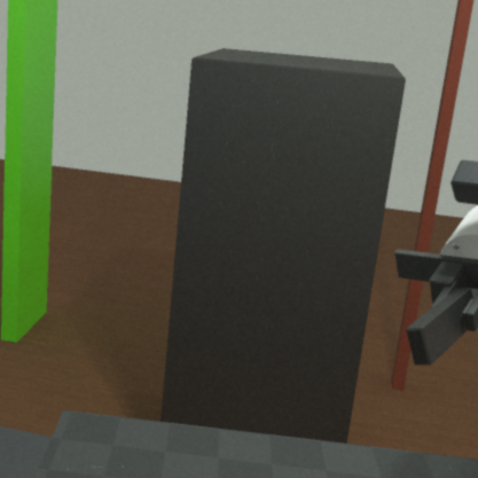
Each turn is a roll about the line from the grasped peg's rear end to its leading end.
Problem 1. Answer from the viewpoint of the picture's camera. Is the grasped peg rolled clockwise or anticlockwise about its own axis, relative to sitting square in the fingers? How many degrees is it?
13 degrees anticlockwise

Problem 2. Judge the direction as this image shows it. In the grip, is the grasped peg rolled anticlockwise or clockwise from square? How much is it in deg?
13 degrees anticlockwise

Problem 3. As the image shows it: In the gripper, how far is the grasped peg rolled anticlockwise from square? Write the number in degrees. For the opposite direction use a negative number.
13

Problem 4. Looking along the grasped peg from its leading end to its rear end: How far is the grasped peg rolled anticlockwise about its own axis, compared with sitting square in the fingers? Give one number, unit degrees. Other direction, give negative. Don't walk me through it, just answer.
13

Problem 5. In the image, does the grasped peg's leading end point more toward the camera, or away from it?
Toward
